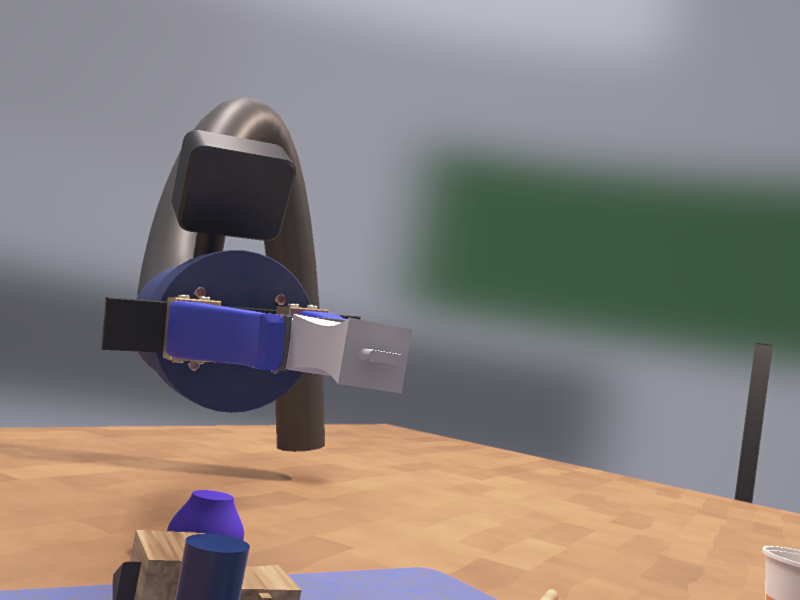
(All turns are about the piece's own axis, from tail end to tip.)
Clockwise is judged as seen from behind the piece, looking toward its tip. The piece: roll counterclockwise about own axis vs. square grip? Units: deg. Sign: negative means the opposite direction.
6
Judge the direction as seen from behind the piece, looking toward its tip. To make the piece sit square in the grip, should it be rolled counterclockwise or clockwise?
Clockwise
